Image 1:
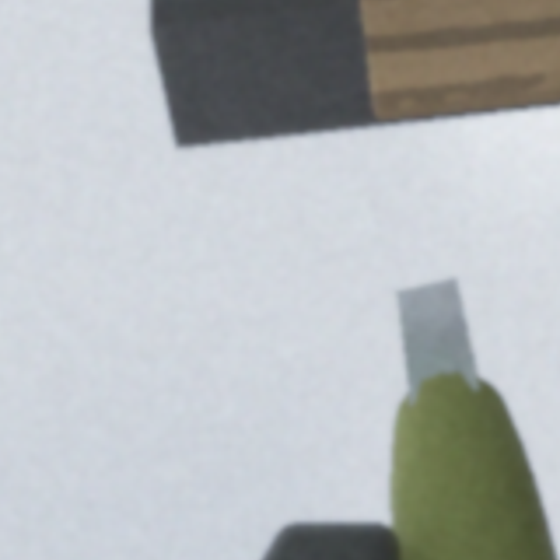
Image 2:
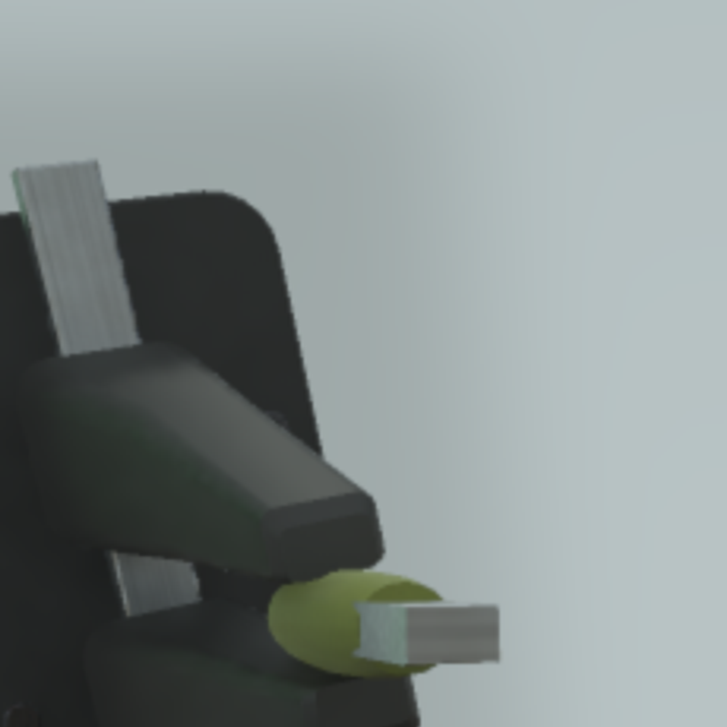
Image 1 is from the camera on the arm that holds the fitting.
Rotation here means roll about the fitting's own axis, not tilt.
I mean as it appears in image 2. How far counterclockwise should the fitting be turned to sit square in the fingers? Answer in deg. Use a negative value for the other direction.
11
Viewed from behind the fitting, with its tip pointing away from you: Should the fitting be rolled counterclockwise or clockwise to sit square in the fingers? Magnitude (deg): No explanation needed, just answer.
Clockwise, 11 degrees
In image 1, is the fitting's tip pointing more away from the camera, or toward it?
Away
